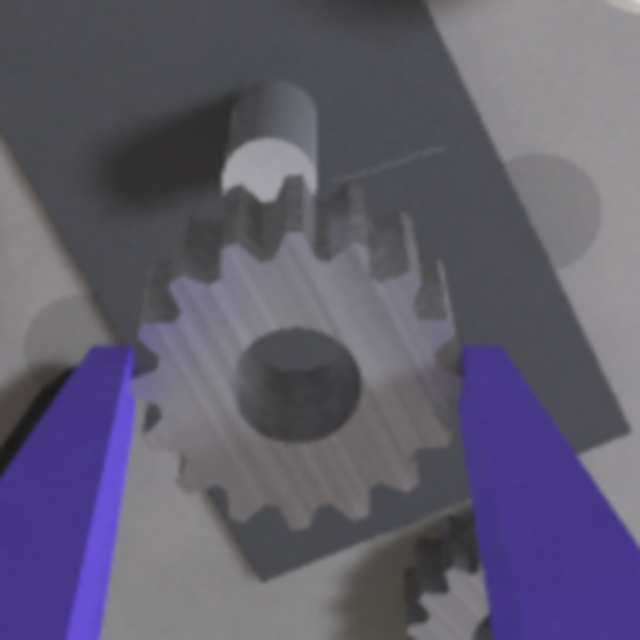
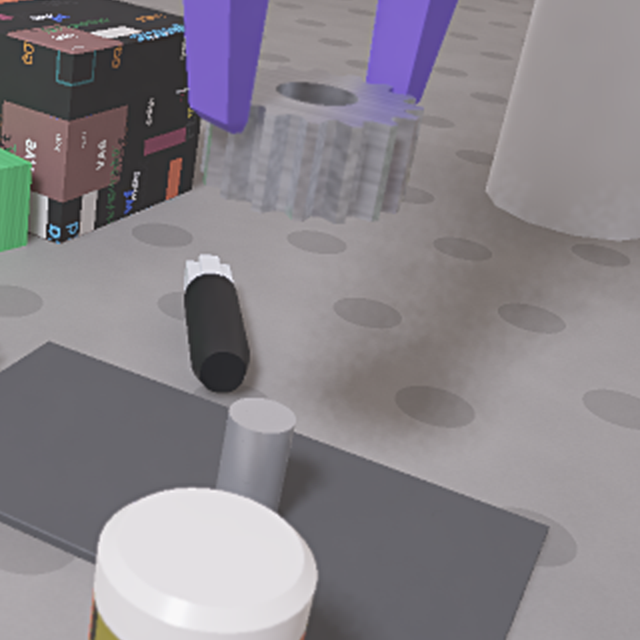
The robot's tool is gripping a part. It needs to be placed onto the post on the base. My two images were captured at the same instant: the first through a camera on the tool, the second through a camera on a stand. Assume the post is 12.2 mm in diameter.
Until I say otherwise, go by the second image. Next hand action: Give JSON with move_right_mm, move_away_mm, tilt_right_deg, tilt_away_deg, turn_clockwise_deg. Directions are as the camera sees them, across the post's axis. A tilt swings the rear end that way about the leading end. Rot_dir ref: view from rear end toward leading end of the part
{"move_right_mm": 0.6, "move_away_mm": 5.5, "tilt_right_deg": 1, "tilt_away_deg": 1, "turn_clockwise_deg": 0}
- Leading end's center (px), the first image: (296, 317)
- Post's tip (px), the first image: (269, 182)
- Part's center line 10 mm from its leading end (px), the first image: (296, 363)
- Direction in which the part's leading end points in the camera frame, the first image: [0.00, -0.33, 0.94]
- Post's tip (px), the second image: (262, 414)
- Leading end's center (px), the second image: (301, 185)
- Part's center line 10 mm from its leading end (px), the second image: (312, 122)
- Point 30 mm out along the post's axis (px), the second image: (290, 263)
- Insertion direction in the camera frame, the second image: [-0.11, 0.87, 0.47]
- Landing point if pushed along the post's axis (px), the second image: (256, 429)
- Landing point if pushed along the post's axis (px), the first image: (302, 157)
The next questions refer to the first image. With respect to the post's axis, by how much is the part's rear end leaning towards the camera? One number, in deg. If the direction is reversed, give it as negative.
0
